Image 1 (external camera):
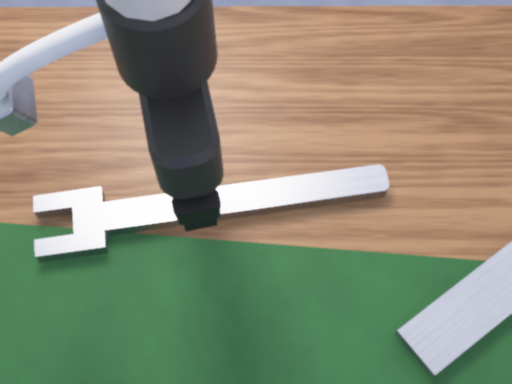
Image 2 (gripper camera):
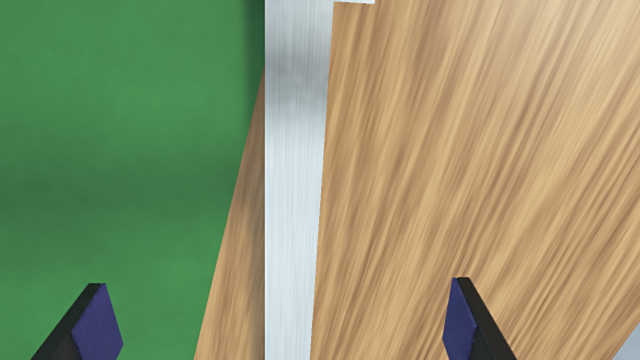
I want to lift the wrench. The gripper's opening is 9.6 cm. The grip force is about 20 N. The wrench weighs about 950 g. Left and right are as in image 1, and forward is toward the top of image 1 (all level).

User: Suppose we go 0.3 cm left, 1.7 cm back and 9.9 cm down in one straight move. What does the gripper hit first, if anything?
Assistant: The table
